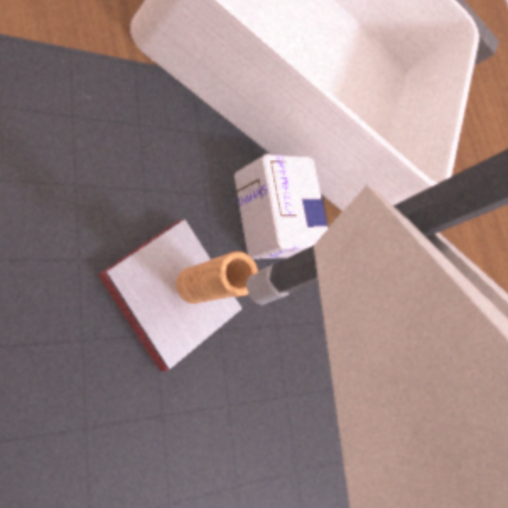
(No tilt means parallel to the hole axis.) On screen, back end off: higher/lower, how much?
Higher, 8°
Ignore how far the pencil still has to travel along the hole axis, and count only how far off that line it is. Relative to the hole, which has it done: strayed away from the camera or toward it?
toward
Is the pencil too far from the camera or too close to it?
Too close to the camera, by 4 mm.
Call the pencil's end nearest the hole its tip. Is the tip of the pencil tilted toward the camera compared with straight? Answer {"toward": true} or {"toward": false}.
{"toward": true}
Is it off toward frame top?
No
